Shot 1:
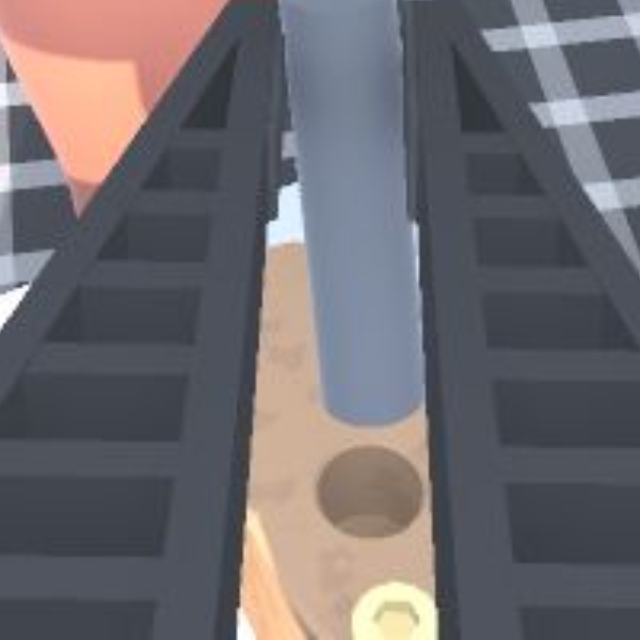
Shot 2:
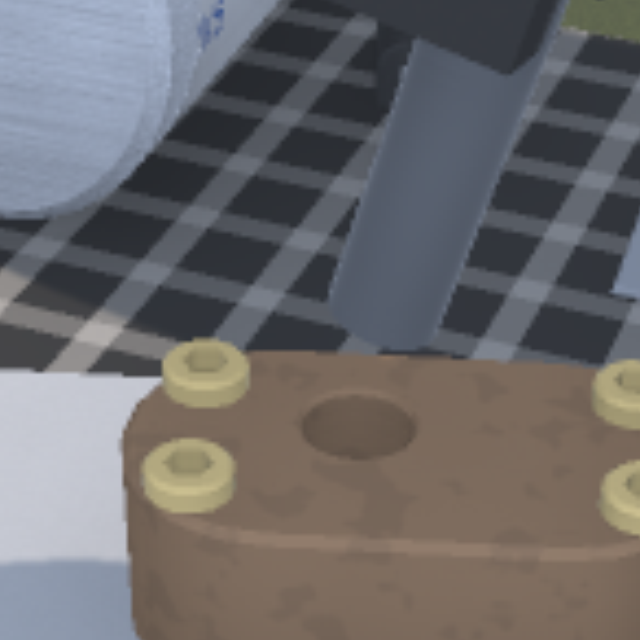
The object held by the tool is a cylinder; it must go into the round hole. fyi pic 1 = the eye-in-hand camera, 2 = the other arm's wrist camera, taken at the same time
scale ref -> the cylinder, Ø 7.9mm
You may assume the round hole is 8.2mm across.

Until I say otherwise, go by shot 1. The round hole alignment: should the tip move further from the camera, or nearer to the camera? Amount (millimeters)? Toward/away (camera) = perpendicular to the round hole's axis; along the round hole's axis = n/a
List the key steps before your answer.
Shot 1: tip at (373, 392), round hole at (370, 487)
Shot 2: tip at (382, 313), round hole at (358, 423)
Let g be the gap along the axis, d the offset away from shot 1's camera, and s the offset to the right in shot 1
s ≈ 0.0 mm
In shot 1 it looks 6.8 mm out along the axis: 0.56 g + 0.83 d = 6.8
In shot 2 it looks 7.4 mm out along the axis: 0.82 g - 0.29 d - 0.49 s = 7.4
Solving: g = 9.6 mm, d = 1.7 mm
=> 1.7 mm nearer
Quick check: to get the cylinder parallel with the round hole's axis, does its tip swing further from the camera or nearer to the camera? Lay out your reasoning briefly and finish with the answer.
If it were straight, the cylinder would be seen about 37° from end-on
It's seen about 51° from end-on
Its top leans 51 - 37 = 14° further from the camera, so its tip points nearer to the camera
=> further
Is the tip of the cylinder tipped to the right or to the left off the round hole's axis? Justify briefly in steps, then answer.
Tip at (373, 392)
30 mm back along its center line: (341, 36)
If it were straight, that would be at (382, 103)
The difference has a component of 44.4 px to the left
At about 15.09 px/mm, that's 44.4 / 15.09 = 2.9 mm
Its top leans asin(2.9 / 30) = 6° that way, so its tip points to the right
=> right
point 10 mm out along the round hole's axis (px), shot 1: (372, 407)
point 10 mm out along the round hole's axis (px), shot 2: (362, 301)
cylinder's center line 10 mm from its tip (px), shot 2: (429, 187)
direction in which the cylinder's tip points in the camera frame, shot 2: [-0.28, 0.62, 0.73]
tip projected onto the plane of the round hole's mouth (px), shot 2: (377, 430)
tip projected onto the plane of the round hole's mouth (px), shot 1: (371, 469)
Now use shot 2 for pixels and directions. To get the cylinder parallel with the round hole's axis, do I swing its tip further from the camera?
no
